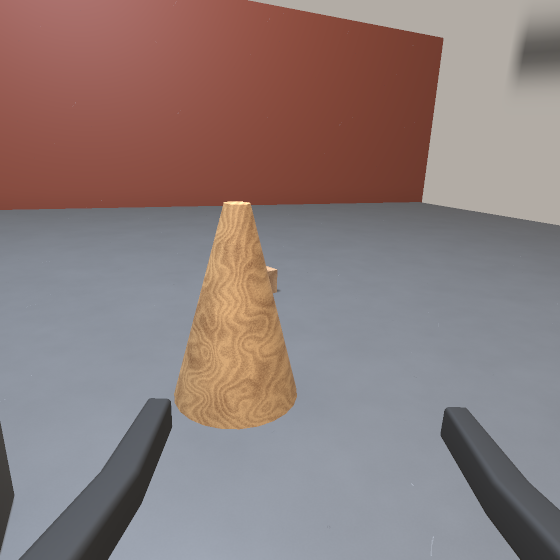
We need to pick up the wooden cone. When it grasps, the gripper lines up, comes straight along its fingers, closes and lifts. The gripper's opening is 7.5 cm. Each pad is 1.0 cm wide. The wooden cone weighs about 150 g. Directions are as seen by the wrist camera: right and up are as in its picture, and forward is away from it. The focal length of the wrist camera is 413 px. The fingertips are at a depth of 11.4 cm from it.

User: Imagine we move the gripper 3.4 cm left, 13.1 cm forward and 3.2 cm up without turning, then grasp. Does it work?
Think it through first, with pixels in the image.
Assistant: Open fingertips: (173, 288) and (299, 292)
Their height above the table: 7.1 cm
Way in: clear.
The fingers overlap it by 1.7 cm from their tips.
Width at the pads: 4.1 cm
Once gripped, the pads press on it about 20° from head-on.
Weight: about 150 g
Center of mass: (236, 339)
The pads can hold that.
Answer: Yes

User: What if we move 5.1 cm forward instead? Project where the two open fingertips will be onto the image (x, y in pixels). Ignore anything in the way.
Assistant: (205, 372) and (392, 377)

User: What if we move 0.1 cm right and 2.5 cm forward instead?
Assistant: (193, 390) and (415, 396)
